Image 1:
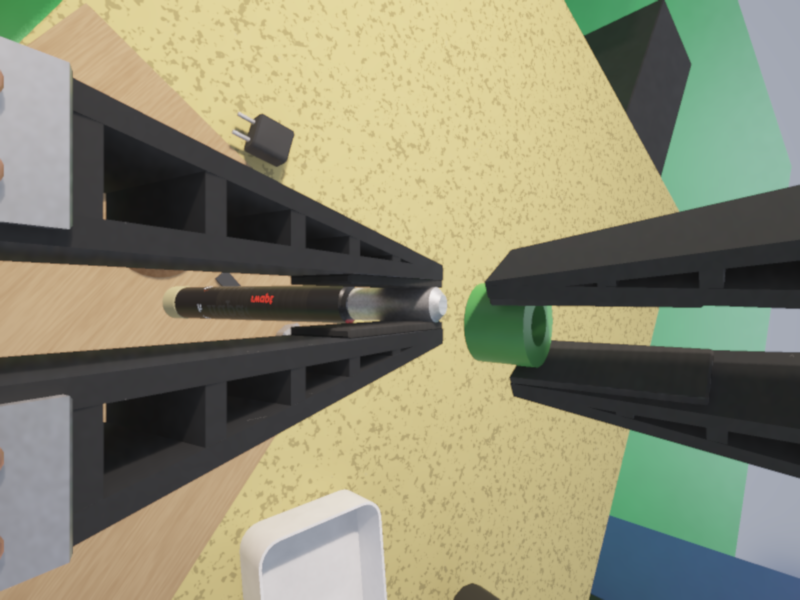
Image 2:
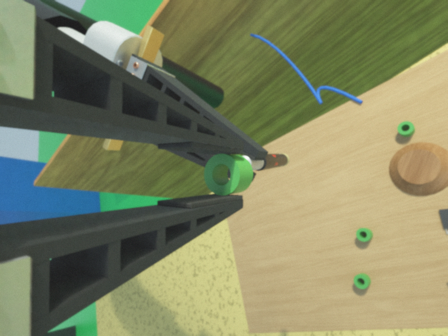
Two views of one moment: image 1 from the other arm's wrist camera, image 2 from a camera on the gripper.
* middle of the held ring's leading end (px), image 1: (481, 322)
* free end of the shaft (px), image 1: (443, 304)
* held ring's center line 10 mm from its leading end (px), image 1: (517, 323)
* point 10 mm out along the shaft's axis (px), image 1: (478, 305)
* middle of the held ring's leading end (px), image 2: (235, 173)
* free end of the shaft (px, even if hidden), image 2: (242, 164)
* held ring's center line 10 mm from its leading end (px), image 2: (226, 174)
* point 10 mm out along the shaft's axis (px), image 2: (236, 164)
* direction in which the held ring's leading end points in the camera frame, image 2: [0.51, 0.00, 0.86]
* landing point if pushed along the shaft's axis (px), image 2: (242, 172)
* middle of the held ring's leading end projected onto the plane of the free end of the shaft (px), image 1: (446, 321)

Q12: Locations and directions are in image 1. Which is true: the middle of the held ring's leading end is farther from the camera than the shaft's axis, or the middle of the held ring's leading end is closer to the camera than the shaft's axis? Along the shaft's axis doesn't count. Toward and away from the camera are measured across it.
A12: farther

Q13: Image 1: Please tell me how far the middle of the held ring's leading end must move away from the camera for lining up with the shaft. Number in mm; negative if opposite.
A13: -2.5

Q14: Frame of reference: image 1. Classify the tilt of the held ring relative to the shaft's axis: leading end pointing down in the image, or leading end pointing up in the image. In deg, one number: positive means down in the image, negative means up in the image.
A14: -1.0

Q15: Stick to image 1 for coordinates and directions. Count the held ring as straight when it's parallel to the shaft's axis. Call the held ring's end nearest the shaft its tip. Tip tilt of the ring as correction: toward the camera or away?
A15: As correction, the tip should be tilted 6.8° toward the camera.
